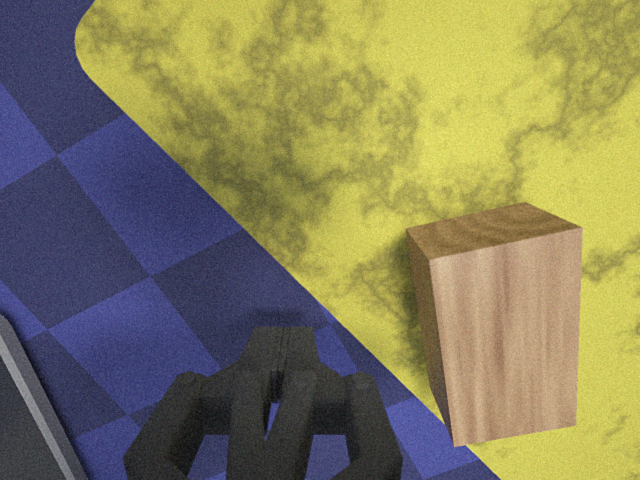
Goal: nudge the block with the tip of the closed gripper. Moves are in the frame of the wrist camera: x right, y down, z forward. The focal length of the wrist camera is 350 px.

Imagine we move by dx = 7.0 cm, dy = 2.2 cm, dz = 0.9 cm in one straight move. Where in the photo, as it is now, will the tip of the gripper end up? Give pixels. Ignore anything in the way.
[482, 395]

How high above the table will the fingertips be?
1.5 cm

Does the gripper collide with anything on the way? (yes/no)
yes
